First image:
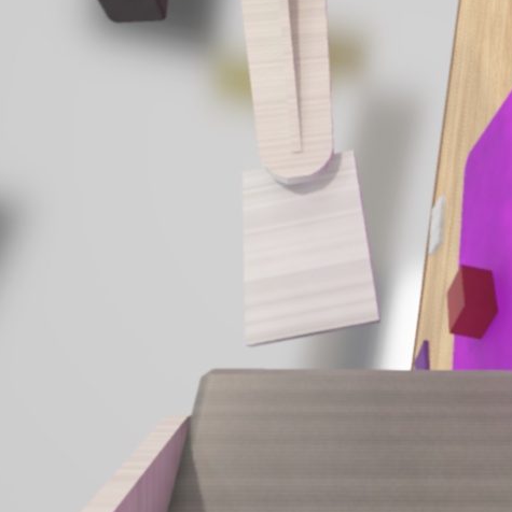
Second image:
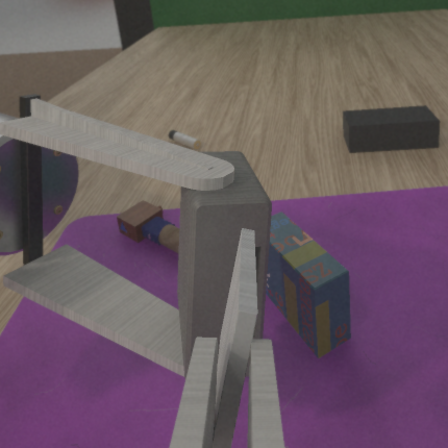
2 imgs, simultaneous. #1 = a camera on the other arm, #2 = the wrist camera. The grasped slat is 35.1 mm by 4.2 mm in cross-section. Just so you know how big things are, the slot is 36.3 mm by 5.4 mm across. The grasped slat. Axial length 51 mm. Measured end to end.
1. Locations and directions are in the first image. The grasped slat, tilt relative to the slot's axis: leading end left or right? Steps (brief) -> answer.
Leading end at (313, 334)
30 mm back along its center line: (304, 226)
If it were straight, that would be at (323, 234)
The difference has a component of 18.0 px left
At about 3.37 px/mm, that's 18.0 / 3.37 = 5.3 mm
Its tail end leans asin(5.3 / 30) = 10° that way, so its leading end points right
=> right
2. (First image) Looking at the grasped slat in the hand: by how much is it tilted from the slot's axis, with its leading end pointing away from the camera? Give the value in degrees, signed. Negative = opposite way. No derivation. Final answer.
+12
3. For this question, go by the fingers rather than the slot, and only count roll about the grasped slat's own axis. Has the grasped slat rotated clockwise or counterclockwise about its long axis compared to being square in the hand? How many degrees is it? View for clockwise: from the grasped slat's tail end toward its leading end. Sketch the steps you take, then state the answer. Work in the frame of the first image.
Across its leading end, its midline runs from (248, 346) to (380, 321)
Square in the fingers, that would run from (244, 345) to (380, 323)
So it's rolled about 9° clockwise
=> 9° clockwise
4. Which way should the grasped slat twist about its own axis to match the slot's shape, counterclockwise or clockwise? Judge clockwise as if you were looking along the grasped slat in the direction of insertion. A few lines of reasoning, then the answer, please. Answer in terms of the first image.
Across its leading end, its midline runs from (248, 346) to (380, 321)
Matched to the slot, that would run from (245, 345) to (380, 323)
So it's rolled about 9° clockwise
=> counterclockwise
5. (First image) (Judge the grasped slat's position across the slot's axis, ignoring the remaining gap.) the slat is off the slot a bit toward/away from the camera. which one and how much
toward, 7.1 mm
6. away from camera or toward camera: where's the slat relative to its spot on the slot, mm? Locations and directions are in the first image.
toward camera, 7.1 mm
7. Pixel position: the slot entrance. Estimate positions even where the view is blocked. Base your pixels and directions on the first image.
(365, 396)
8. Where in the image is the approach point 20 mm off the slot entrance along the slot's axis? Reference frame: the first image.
(367, 318)
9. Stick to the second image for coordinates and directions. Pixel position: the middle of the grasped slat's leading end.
(237, 282)
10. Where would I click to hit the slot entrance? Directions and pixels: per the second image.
(250, 293)
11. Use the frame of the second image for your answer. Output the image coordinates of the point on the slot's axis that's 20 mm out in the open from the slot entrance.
(264, 333)
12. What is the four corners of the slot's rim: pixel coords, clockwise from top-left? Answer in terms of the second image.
(246, 247), (261, 246), (254, 337), (240, 339)
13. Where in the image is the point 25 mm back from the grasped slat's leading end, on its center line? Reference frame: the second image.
(235, 325)
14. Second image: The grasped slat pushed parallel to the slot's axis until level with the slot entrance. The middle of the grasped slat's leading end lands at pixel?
(230, 260)
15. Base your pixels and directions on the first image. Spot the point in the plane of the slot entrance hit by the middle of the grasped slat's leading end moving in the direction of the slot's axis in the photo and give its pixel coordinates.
(308, 386)
